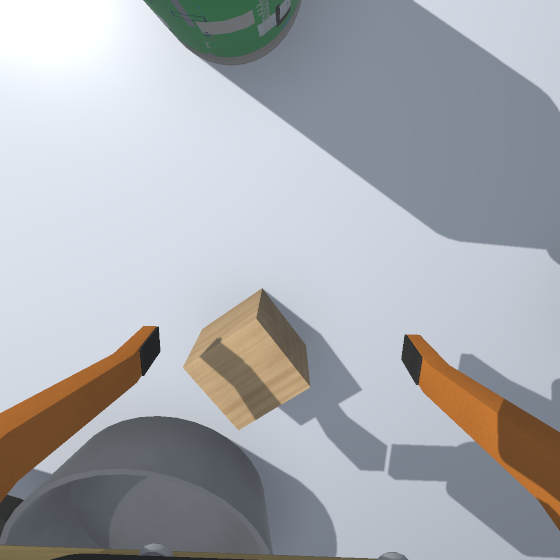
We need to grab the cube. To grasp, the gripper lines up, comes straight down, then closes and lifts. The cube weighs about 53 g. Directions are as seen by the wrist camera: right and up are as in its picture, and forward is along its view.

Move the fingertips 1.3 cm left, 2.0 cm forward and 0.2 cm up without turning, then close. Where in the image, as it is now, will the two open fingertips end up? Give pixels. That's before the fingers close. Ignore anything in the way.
(145, 327) and (359, 334)

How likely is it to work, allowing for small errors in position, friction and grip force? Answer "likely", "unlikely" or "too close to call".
unlikely
